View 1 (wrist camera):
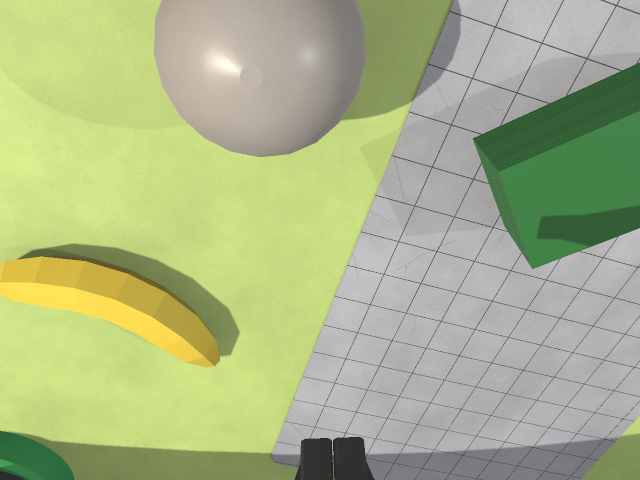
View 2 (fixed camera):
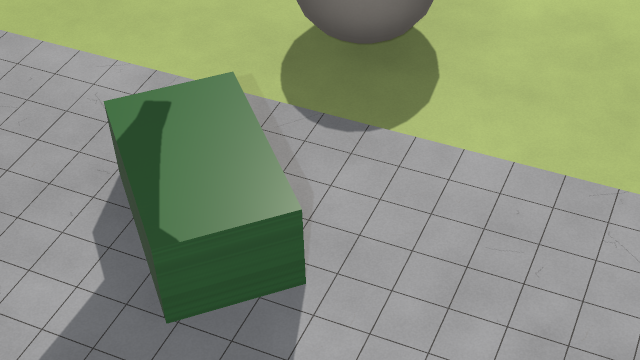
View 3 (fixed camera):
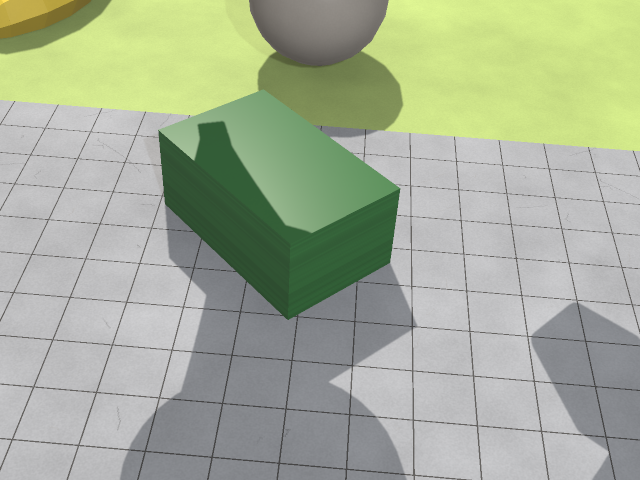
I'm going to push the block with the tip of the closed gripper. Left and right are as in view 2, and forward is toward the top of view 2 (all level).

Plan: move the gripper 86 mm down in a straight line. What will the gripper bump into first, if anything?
Nothing
